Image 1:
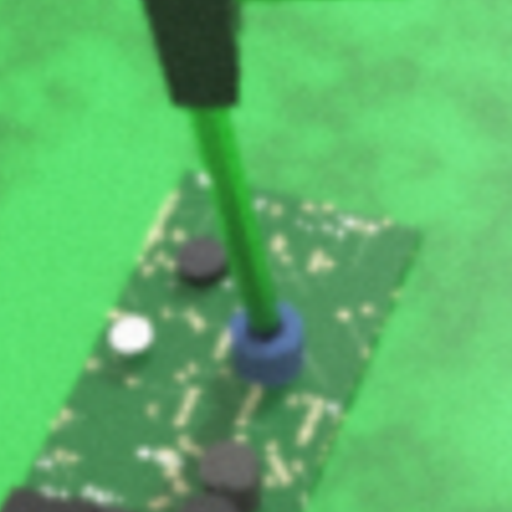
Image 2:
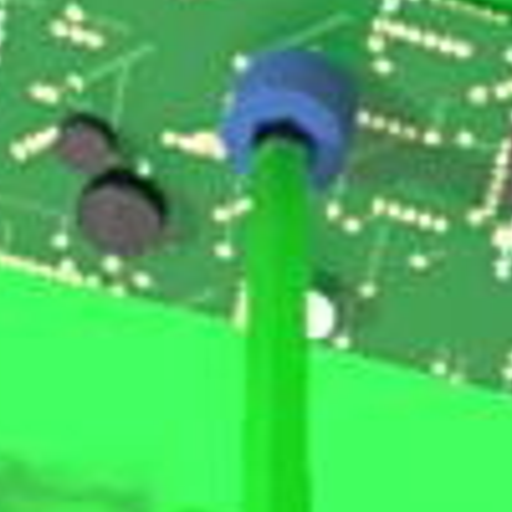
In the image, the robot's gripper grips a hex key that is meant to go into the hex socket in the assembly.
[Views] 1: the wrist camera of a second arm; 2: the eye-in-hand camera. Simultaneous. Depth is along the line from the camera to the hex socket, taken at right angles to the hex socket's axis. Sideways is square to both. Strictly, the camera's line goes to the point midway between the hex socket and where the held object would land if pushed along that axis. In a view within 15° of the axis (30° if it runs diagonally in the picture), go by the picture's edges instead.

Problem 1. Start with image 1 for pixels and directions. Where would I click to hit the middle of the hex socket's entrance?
(264,327)

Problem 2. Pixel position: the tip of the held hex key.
(263,318)

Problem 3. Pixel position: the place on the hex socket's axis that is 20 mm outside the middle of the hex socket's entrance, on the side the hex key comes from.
(248,223)

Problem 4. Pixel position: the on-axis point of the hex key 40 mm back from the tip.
(214,134)

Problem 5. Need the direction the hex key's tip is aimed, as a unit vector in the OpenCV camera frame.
[-0.01, 0.38, 0.92]

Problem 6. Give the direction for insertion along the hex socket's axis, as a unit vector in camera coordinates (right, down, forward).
[-0.03, 0.52, 0.86]

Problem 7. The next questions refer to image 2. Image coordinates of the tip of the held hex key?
(280,160)

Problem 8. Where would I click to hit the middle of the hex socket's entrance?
(283,146)

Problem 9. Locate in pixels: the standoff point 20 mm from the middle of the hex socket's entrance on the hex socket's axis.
(236,305)

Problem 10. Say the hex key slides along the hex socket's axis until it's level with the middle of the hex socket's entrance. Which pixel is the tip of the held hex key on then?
(284,146)

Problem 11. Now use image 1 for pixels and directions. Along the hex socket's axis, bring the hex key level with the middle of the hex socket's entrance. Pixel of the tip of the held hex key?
(264,327)

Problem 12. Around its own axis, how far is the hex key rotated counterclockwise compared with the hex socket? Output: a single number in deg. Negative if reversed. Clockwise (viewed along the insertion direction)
20

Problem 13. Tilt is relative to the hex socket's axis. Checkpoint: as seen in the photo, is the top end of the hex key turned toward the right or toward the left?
left

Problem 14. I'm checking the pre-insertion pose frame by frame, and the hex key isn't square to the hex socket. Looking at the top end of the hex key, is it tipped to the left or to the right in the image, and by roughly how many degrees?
To the left, about 3°

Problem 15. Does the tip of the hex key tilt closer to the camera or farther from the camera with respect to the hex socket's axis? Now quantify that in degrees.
Farther, 8°
